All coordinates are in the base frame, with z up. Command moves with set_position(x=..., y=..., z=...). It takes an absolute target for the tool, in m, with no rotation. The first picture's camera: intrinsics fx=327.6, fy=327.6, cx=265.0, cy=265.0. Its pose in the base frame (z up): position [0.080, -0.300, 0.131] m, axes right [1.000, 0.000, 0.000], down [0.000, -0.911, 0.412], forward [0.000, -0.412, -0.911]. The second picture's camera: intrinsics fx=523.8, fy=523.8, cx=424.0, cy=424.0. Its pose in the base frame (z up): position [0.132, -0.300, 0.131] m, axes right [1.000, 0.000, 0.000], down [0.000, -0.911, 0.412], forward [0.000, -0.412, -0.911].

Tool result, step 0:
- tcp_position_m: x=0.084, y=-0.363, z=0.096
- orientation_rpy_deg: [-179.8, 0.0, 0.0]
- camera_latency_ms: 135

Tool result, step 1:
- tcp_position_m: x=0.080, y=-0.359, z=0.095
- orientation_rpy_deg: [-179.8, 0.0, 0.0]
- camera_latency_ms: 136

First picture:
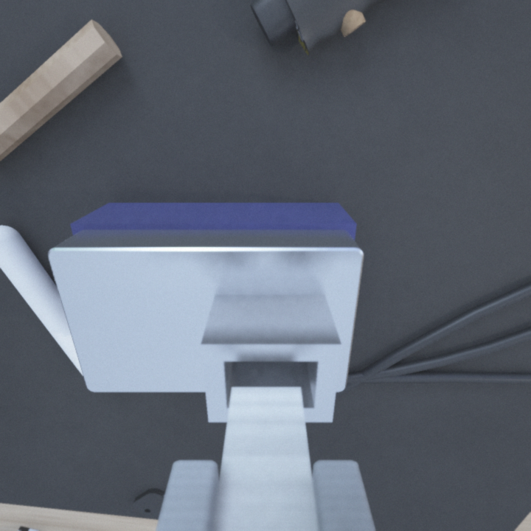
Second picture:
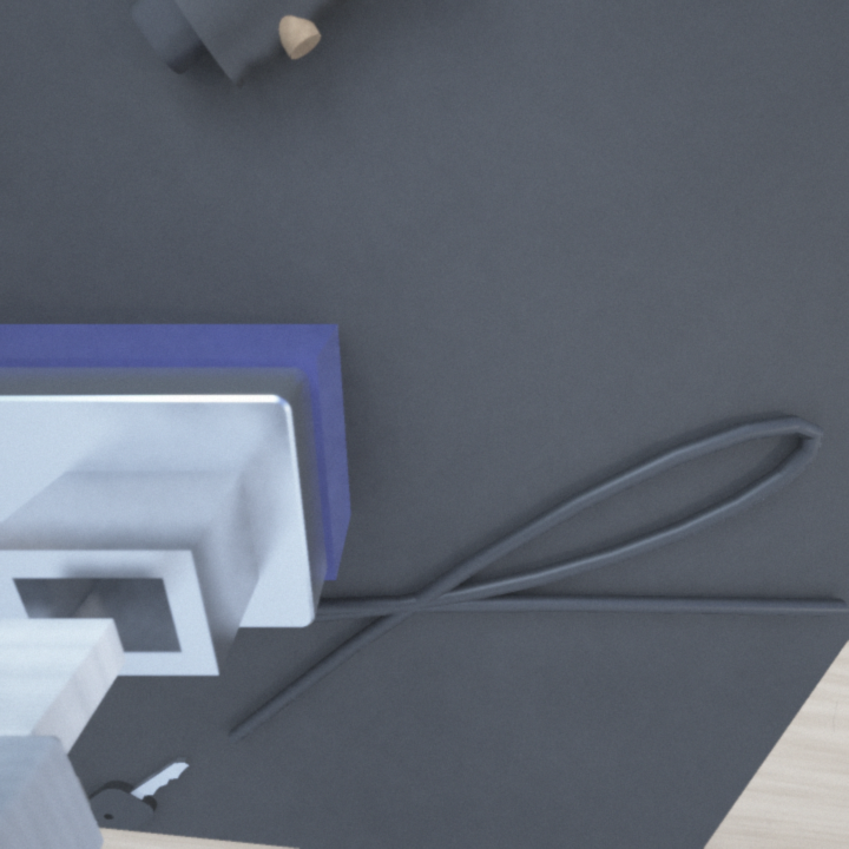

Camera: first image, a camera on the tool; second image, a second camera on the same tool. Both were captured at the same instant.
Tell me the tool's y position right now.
-0.359
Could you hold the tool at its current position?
set_position(x=0.080, y=-0.359, z=0.095)
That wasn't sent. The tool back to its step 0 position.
set_position(x=0.084, y=-0.363, z=0.096)
